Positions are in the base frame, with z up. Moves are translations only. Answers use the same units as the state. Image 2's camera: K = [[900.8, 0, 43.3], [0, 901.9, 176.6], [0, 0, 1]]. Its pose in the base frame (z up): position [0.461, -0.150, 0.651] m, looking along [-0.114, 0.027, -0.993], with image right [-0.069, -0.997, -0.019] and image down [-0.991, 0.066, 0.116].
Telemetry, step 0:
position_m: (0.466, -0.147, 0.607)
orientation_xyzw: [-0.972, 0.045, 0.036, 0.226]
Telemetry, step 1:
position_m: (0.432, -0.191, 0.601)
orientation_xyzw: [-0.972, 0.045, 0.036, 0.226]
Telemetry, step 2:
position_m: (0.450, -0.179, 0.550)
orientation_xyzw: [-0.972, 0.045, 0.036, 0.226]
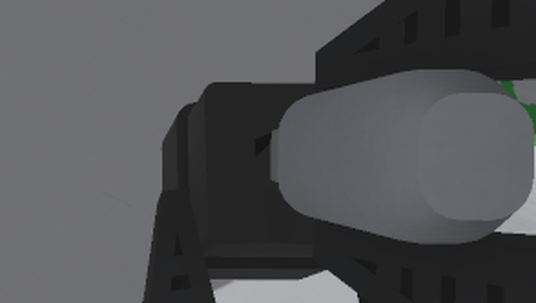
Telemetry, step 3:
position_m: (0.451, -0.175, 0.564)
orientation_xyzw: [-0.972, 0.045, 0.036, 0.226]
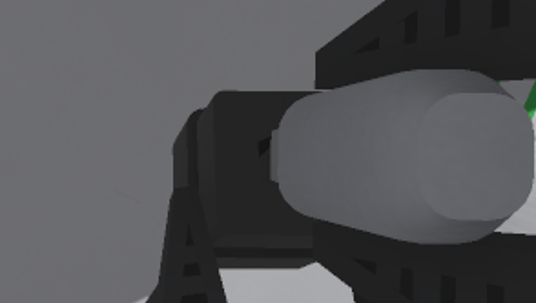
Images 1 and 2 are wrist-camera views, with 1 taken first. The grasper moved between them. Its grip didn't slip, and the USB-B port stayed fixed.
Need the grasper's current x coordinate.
0.451 m
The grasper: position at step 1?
(0.432, -0.191, 0.601)
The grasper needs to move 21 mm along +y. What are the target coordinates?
(0.451, -0.154, 0.564)
